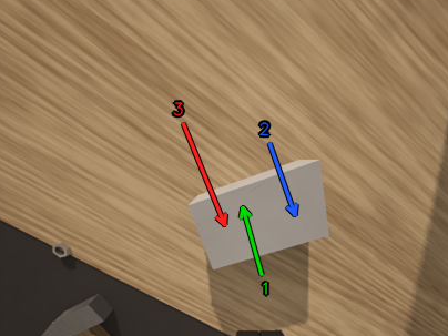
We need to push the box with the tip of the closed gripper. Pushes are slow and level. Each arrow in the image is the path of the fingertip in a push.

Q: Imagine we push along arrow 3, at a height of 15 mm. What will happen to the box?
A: It slides, and turns counterclockwise by about 25° (seen from above).

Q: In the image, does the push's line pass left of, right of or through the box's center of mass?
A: Left of it

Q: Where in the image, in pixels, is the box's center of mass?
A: (257, 213)

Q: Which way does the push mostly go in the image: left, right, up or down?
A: down

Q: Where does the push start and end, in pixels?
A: From (183, 124) to (224, 224)
